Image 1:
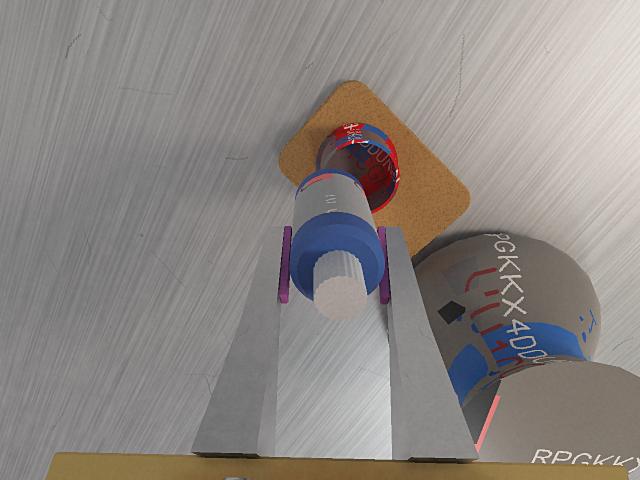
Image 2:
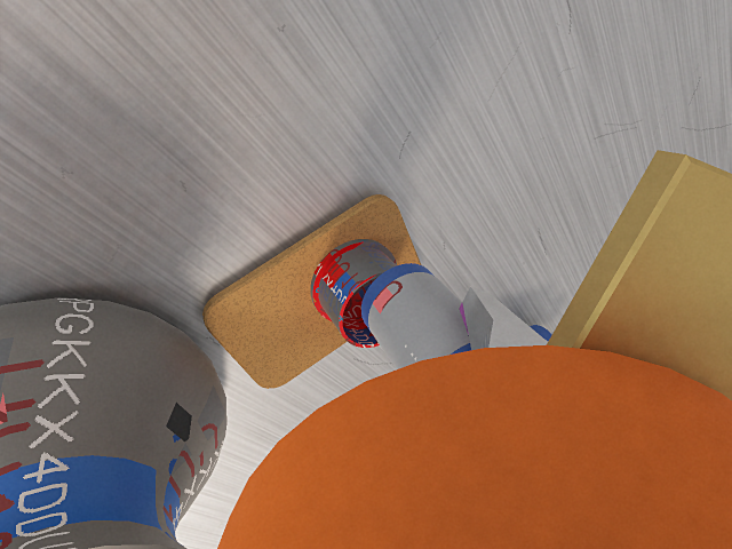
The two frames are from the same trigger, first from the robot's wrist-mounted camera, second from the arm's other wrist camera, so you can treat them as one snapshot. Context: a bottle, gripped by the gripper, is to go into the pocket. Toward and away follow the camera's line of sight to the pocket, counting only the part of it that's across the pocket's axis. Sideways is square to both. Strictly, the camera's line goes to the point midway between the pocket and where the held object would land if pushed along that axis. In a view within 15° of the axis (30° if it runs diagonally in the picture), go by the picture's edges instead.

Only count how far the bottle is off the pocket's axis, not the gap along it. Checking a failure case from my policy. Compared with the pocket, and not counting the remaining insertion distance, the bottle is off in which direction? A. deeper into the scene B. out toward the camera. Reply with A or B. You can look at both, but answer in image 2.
B
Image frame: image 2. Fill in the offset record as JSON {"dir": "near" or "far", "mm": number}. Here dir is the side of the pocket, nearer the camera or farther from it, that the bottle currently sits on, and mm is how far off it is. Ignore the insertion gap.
{"dir": "near", "mm": 9.8}
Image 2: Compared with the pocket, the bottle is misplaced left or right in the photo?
Right
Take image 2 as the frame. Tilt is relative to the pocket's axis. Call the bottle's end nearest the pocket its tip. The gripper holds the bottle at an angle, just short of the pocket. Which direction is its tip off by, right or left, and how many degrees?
Right, 2.6 degrees
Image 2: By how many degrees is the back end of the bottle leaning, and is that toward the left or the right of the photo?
2.6°, toward the left.
